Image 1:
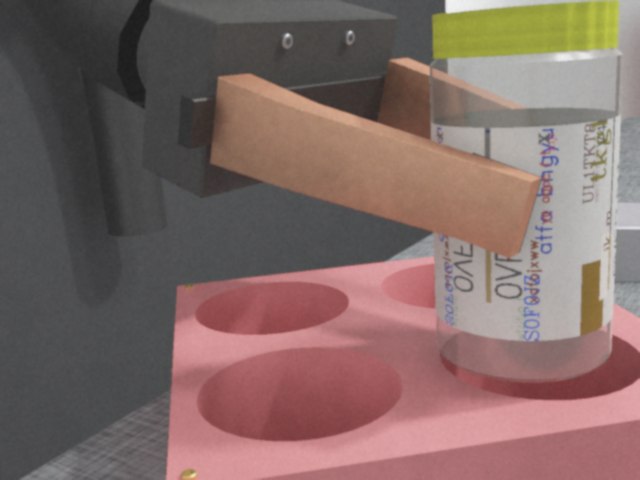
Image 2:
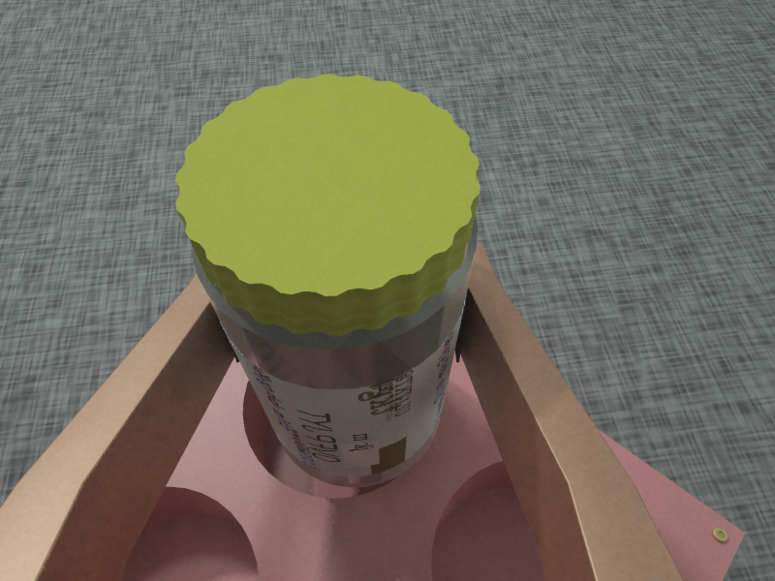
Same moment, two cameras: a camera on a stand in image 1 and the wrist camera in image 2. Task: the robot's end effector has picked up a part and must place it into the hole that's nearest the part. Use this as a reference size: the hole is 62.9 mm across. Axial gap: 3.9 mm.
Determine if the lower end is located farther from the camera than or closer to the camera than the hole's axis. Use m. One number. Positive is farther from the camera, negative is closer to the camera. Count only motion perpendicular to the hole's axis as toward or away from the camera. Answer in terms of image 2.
-0.0043
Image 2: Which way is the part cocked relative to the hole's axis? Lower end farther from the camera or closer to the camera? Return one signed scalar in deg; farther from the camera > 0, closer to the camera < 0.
0
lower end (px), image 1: (521, 348)
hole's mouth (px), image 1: (538, 354)
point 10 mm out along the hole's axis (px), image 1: (539, 325)
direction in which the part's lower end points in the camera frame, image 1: [0.06, 0.97, 0.25]
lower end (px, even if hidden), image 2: (357, 403)
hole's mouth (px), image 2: (339, 398)
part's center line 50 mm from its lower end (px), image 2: (348, 326)
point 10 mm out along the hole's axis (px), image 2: (337, 386)
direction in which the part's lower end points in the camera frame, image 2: [0.00, 0.55, 0.84]
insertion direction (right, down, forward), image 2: [0.00, 0.55, 0.84]
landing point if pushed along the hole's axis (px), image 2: (358, 408)
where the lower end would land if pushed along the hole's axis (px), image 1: (521, 359)
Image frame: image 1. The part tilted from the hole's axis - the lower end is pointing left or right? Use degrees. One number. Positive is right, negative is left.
0
